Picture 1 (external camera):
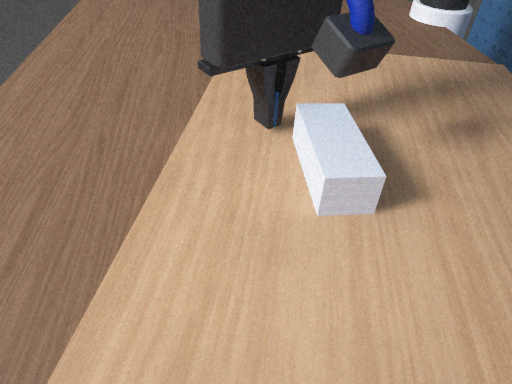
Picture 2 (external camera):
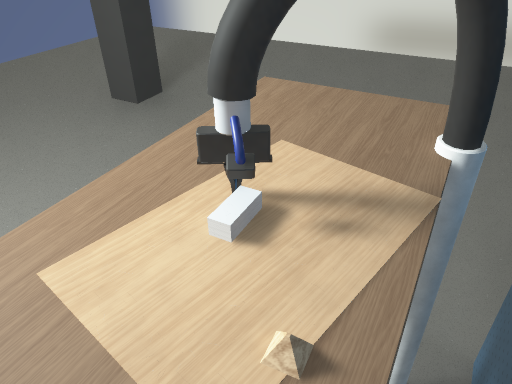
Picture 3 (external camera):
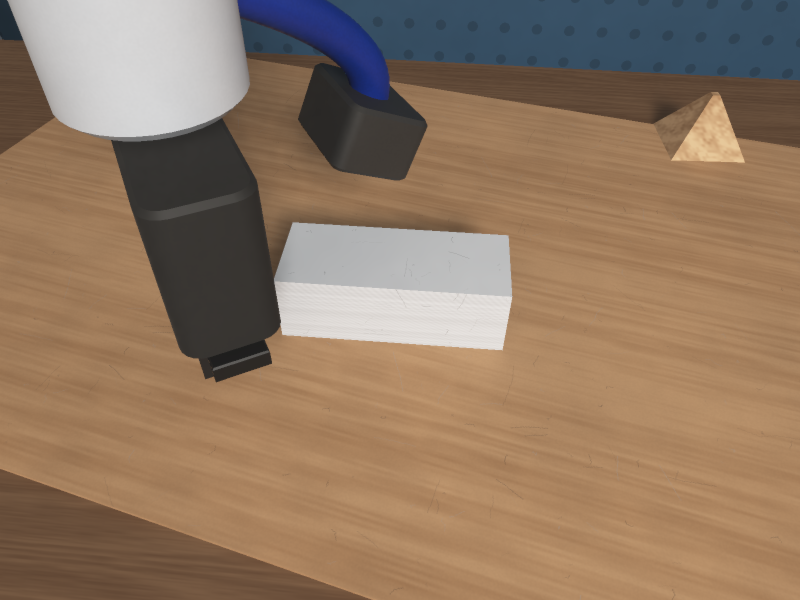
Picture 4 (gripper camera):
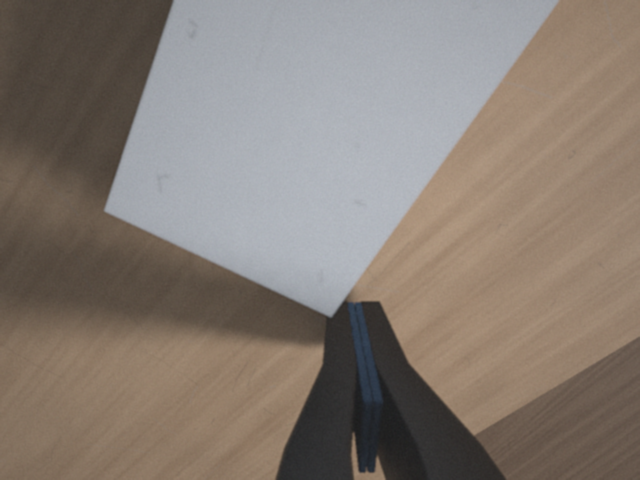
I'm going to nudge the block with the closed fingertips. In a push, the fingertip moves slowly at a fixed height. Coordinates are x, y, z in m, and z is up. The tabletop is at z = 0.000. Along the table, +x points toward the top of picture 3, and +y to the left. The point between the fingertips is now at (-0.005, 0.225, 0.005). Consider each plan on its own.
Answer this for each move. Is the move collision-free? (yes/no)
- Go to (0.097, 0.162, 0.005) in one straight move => no
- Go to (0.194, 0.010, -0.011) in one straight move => no
